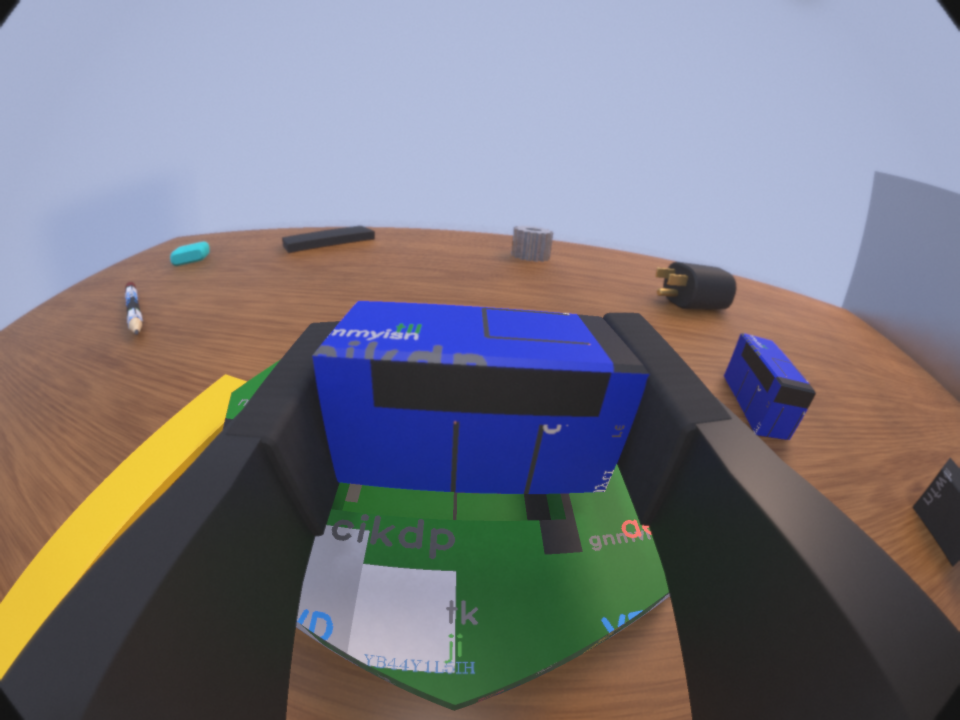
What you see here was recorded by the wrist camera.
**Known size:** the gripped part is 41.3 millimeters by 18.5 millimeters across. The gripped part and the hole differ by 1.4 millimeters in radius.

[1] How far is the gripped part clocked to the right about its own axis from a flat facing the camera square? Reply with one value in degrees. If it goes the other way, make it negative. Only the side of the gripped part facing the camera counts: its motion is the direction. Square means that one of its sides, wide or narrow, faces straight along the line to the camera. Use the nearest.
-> 4
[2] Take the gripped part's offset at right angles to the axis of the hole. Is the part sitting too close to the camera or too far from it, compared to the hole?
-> Too close
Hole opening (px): [447, 475]
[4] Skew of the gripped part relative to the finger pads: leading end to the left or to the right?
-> Left
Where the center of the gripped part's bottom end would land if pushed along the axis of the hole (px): [469, 493]
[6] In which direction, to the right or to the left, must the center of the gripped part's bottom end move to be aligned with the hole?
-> Left
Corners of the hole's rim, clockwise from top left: [351, 432], [548, 440], [566, 519], [325, 508]
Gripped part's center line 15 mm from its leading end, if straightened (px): [478, 381]
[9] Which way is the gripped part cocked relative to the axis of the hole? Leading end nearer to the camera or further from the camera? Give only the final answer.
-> Nearer
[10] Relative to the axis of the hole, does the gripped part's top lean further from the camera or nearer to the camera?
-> Further
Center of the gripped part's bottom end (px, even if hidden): [472, 455]
